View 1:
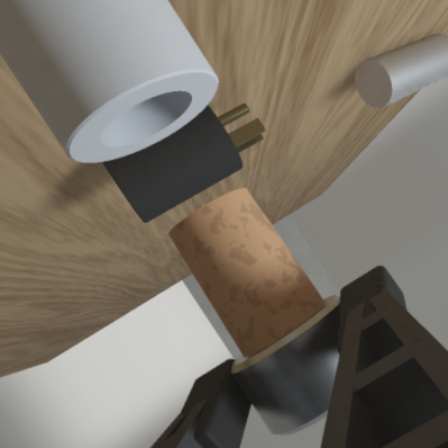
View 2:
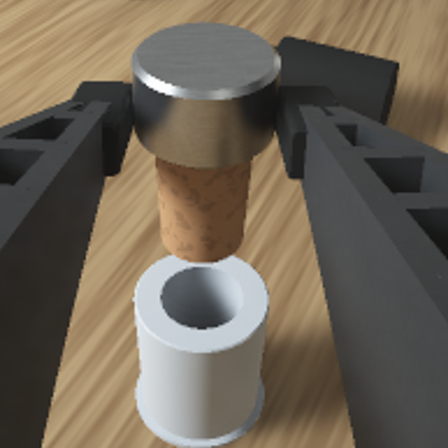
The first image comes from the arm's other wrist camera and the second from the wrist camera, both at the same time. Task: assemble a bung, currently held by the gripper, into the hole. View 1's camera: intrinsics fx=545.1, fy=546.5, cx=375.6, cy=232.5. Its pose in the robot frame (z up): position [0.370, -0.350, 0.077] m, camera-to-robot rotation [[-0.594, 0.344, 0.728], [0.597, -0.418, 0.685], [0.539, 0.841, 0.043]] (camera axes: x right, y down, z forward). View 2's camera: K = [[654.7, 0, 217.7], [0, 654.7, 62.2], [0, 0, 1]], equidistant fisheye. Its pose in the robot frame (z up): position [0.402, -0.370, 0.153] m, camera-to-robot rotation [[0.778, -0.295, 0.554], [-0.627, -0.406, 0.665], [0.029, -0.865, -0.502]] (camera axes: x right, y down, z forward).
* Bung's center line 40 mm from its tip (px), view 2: [206, 54]
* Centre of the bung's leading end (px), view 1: [208, 211]
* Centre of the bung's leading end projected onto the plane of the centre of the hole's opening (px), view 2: [201, 297]
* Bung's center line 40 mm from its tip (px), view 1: [328, 394]
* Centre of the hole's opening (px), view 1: [148, 119]
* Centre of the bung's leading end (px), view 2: [202, 233]
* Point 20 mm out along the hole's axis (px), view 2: [203, 231]
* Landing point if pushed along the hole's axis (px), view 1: [148, 119]
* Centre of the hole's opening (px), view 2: [201, 296]
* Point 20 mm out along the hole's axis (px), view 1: [209, 213]
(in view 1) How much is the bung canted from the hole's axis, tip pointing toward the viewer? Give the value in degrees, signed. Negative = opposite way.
0
